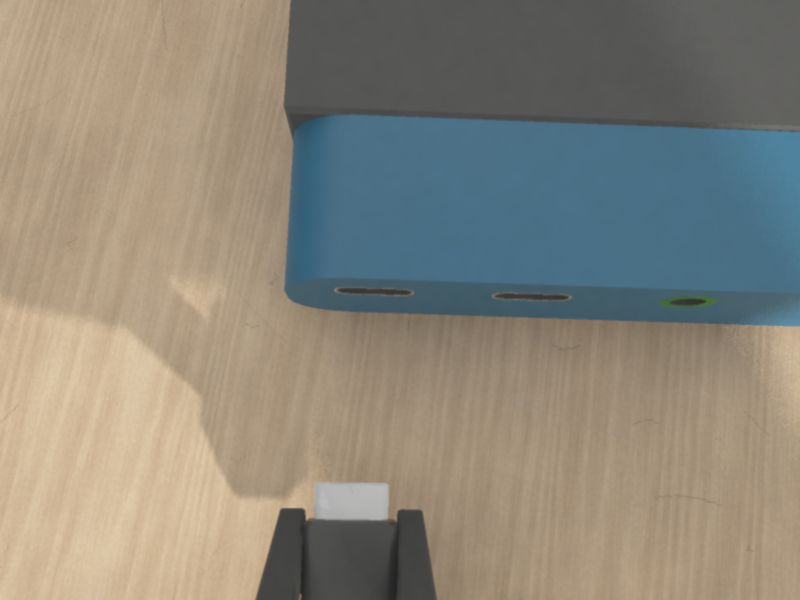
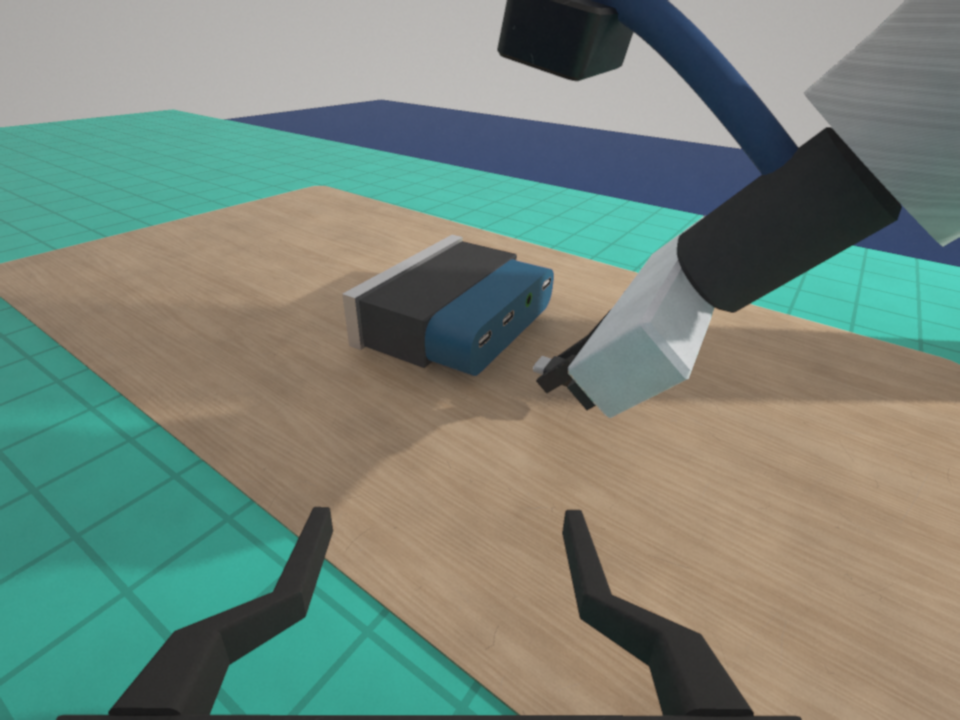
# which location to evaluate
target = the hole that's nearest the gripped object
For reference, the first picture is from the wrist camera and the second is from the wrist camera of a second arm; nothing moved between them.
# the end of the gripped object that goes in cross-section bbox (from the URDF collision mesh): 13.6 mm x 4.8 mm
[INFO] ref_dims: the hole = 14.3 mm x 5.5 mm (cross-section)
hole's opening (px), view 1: (374, 291)
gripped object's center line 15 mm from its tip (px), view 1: (349, 568)
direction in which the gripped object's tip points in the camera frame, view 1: [0.01, -0.98, 0.21]
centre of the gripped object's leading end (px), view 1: (351, 483)
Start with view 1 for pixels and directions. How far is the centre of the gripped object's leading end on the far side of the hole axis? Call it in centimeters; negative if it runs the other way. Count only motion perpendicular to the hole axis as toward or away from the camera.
+0.34
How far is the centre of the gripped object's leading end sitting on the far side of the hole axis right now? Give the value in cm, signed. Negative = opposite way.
+0.34
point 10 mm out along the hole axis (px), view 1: (372, 343)
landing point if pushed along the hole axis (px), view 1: (359, 294)
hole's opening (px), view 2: (485, 338)
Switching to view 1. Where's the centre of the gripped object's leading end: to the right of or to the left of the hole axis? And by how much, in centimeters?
left, 0.28 cm
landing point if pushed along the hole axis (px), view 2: (482, 345)
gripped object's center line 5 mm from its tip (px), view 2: (545, 366)
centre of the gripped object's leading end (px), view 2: (537, 363)
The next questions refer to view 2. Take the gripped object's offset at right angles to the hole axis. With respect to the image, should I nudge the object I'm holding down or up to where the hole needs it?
up
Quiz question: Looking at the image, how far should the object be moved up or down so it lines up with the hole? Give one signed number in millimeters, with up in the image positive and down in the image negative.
+4.4 mm
